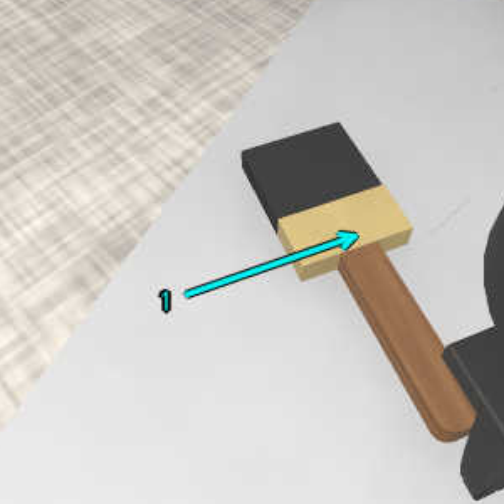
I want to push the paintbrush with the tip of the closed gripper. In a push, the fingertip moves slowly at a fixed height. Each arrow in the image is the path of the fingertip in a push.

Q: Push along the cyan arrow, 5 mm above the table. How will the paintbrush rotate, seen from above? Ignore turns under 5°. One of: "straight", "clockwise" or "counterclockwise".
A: straight
